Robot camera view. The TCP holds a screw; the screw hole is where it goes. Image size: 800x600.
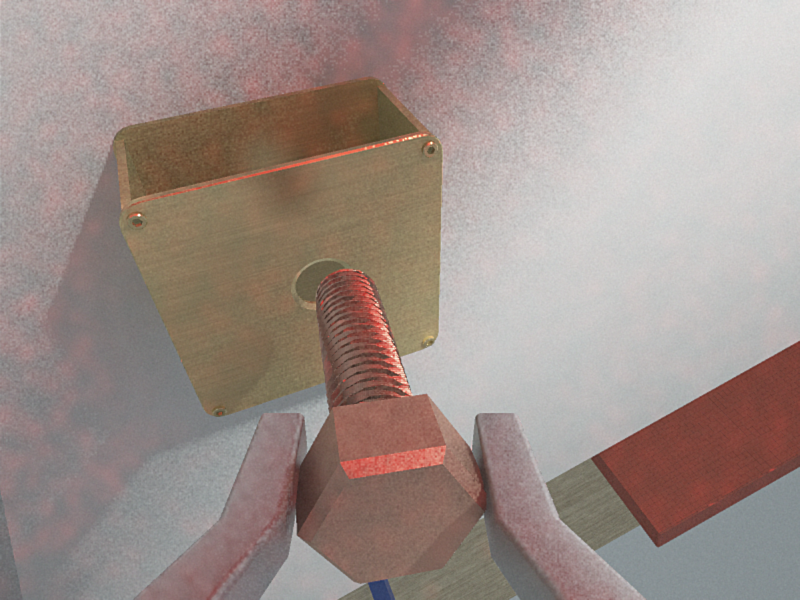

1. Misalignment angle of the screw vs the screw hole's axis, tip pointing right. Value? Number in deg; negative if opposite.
7

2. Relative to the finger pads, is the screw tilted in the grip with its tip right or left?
left

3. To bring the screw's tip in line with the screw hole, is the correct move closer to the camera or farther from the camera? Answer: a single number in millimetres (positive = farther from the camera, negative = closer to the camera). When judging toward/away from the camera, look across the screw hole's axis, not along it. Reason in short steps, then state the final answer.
Tip at [346, 295], screw hole at [323, 284]
Gap along the axis ≈ 31.5 mm
Pushed straight in, it lands at [317, 239]
Its miss has a component of 43.2 px closer to the camera
Scale that way ≈ 2.11 px/mm
Offset = 43.2 / 2.11 = 20.5 mm
Answer: 20.5

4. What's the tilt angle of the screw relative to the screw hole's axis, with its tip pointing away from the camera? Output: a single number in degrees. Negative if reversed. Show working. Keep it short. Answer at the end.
If it were straight, the screw would be seen about 45° from end-on
It's seen about 28° from end-on
Its rear end leans 45 - 28 = 17° closer to the camera, so its tip points farther from the camera
Answer: 17
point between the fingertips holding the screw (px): [389, 433]
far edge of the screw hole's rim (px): [331, 302]
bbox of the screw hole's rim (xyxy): [296, 262, 349, 305]
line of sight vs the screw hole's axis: 43°
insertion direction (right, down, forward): [-0.37, -0.63, 0.68]
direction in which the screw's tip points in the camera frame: [-0.17, -0.47, 0.87]
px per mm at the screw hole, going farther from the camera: 2.0
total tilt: 18°
